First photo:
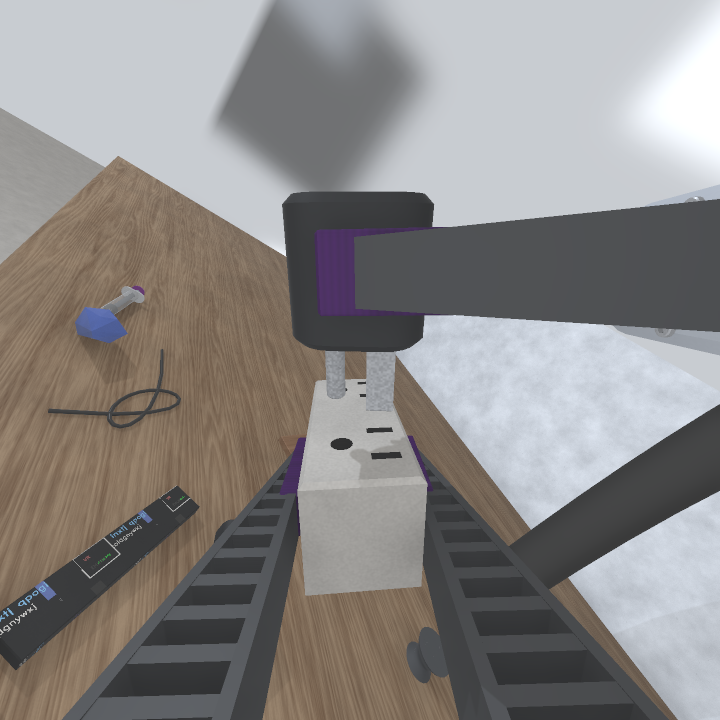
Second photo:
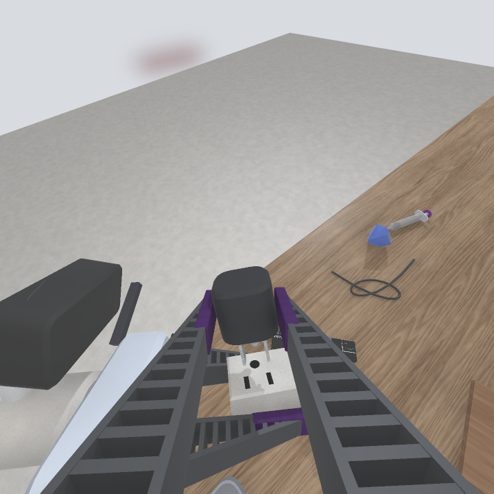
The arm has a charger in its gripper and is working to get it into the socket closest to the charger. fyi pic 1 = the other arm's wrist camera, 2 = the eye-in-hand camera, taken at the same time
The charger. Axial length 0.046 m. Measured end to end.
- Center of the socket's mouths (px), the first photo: (363, 442)
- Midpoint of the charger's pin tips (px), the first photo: (358, 396)
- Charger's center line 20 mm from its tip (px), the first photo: (359, 320)
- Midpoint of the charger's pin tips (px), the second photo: (255, 351)
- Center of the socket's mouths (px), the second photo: (256, 372)
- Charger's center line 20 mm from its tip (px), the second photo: (249, 321)
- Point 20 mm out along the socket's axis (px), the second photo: (254, 343)
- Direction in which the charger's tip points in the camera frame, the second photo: [0.18, 0.94, 0.30]
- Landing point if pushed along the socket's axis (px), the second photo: (257, 370)
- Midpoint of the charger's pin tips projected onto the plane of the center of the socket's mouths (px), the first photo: (359, 442)
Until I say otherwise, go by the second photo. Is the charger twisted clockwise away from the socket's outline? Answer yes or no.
Yes
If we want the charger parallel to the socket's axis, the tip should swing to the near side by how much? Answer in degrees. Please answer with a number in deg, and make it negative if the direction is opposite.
1
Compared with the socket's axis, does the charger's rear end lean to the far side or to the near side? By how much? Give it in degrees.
Near side, 1 deg
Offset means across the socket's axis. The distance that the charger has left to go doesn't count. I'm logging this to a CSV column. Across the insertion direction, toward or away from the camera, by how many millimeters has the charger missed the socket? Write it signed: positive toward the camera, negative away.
-1.1
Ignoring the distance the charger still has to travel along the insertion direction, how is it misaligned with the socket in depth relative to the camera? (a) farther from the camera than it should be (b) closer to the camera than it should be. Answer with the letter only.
a
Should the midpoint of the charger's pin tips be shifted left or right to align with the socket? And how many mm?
Left, 0.3 mm
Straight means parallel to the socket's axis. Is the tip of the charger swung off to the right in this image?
Yes.
